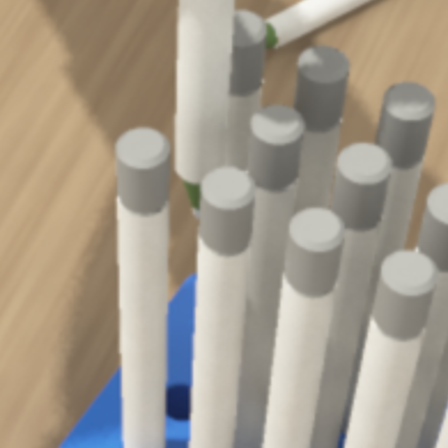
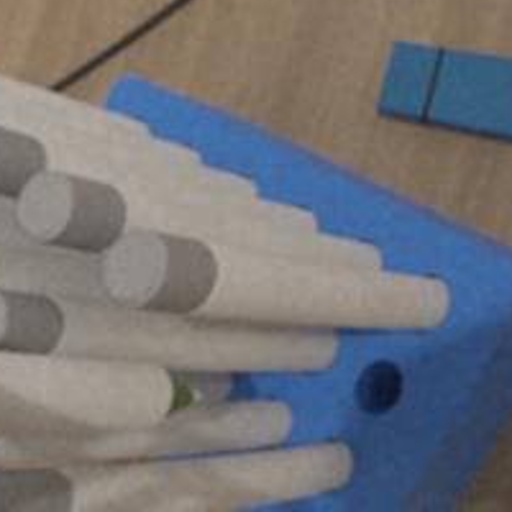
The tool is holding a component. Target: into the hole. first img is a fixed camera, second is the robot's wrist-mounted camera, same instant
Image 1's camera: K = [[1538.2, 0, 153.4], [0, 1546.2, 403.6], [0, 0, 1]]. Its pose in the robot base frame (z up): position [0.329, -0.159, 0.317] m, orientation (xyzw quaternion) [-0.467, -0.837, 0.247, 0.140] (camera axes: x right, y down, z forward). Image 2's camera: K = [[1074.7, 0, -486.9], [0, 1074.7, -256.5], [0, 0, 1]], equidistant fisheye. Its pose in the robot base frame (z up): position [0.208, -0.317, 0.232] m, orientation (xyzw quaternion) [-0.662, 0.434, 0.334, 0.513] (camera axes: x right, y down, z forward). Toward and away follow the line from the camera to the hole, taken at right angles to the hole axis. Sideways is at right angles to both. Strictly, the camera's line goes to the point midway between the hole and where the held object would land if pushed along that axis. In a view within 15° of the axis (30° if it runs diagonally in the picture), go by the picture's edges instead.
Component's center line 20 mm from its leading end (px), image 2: [116, 396]
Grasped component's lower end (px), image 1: [197, 216]
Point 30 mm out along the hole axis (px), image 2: [309, 392]
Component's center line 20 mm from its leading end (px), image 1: [200, 142]
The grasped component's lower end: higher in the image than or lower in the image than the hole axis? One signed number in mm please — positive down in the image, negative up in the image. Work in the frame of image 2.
0.2
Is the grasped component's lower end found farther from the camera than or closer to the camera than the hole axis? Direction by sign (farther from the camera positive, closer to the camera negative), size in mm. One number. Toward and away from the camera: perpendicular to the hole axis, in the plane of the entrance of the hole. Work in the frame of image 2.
1.6
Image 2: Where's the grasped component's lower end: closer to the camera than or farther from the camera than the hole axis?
Farther
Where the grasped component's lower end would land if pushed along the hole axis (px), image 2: [369, 389]
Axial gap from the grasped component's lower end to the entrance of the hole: 62.2 mm
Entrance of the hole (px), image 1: [182, 401]
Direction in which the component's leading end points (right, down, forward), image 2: [0.89, 0.39, 0.25]
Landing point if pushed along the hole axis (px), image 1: [190, 401]
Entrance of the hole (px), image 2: [377, 387]
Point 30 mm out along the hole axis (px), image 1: [185, 320]
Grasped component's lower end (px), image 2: [199, 396]
